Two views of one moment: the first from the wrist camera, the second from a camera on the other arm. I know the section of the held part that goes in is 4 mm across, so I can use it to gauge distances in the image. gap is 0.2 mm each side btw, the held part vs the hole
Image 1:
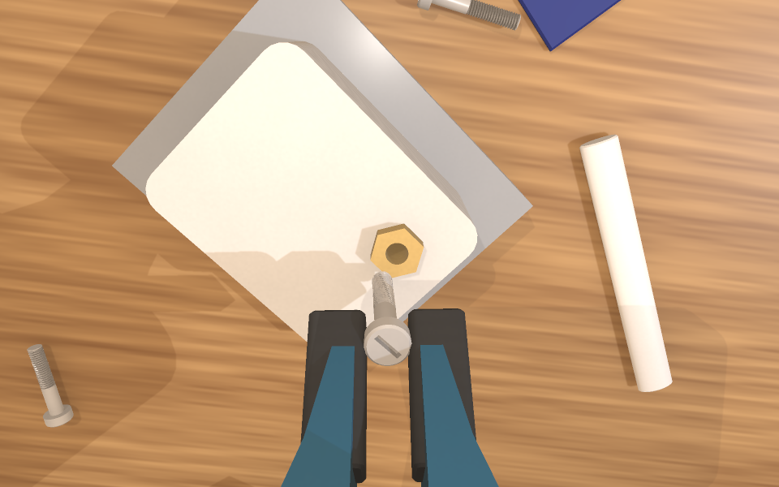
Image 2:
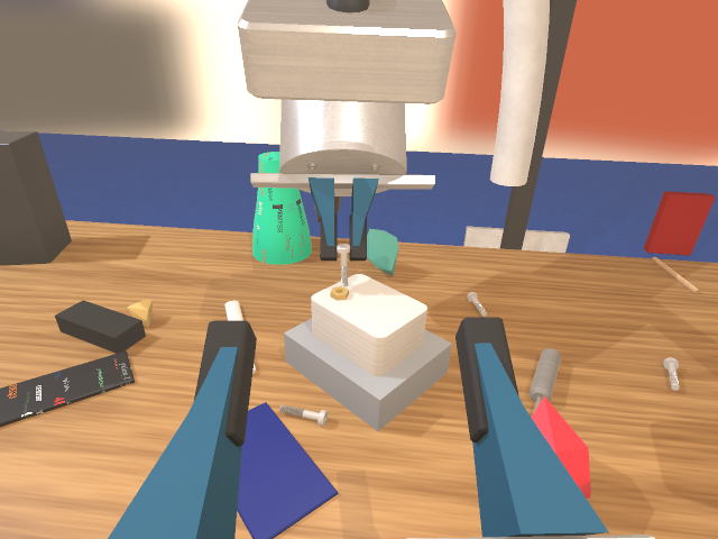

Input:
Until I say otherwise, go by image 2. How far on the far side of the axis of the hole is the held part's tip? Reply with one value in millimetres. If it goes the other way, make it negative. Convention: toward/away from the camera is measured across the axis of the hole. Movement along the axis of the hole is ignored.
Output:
5
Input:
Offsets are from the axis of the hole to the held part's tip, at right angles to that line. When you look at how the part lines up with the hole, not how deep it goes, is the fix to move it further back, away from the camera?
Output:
No
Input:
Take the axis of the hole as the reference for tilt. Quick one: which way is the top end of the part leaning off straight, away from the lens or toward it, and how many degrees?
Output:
Away from the lens, 3.3°
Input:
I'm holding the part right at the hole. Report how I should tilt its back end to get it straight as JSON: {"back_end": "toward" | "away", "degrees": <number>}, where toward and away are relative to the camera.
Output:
{"back_end": "toward", "degrees": 3.3}
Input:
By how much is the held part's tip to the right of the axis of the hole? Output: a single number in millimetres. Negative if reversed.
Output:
3
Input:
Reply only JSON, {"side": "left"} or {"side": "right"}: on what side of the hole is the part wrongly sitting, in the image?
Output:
{"side": "right"}
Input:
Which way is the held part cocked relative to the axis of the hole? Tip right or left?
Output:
Right
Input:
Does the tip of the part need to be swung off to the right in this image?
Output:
No.
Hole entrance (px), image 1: (397, 253)
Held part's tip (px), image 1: (382, 280)
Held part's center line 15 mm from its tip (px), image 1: (385, 317)
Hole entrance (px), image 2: (339, 290)
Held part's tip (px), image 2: (344, 285)
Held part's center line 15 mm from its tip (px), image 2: (343, 261)
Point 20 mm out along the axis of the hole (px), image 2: (339, 259)
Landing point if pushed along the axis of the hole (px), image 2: (344, 286)
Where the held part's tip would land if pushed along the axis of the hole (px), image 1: (382, 279)
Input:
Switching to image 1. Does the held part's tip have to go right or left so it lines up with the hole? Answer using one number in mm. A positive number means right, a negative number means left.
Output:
3
